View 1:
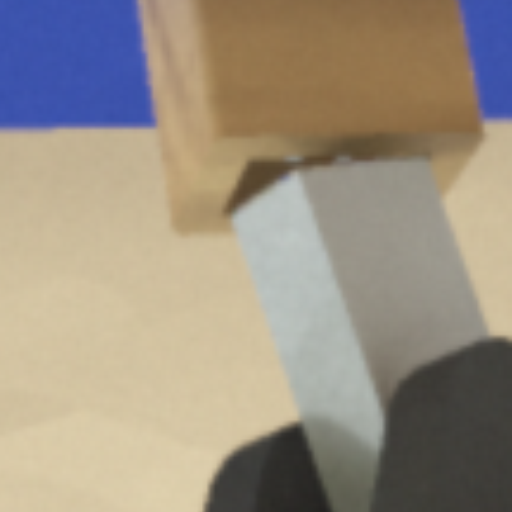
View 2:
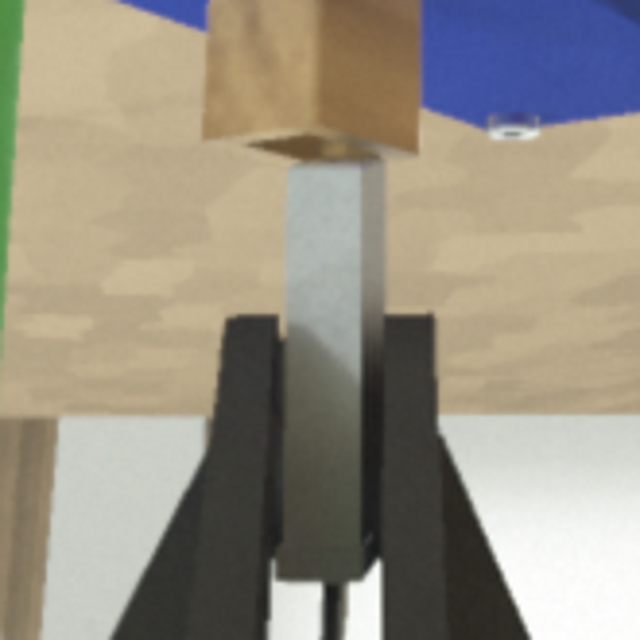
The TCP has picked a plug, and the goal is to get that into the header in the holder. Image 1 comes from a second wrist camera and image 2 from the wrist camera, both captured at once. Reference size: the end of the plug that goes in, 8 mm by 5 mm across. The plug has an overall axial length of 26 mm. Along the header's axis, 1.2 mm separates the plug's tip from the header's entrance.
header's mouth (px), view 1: (325, 185)
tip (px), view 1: (327, 181)
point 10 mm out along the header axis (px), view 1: (359, 385)
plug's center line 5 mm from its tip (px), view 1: (363, 285)
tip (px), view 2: (337, 160)
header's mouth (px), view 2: (312, 149)
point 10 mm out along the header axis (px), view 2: (308, 300)
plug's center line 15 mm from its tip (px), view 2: (337, 392)
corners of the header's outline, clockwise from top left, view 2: (239, 143), (309, 133), (383, 155), (315, 164)
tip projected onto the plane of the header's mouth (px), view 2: (338, 143)
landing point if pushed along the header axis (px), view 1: (323, 158)
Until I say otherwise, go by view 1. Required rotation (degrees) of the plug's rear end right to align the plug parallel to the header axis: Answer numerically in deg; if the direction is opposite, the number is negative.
-9
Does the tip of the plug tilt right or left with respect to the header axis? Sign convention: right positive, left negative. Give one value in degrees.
-9
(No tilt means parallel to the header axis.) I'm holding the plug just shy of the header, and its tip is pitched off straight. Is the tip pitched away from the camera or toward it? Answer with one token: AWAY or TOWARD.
TOWARD
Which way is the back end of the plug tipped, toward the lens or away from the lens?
Away from the lens
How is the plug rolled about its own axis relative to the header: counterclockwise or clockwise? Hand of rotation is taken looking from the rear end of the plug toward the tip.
clockwise
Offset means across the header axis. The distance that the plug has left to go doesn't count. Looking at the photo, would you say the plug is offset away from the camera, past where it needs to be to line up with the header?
No
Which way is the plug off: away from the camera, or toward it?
toward
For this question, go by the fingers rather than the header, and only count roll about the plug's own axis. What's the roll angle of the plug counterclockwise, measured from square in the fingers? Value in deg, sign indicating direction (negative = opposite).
+12
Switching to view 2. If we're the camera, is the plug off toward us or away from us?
toward us
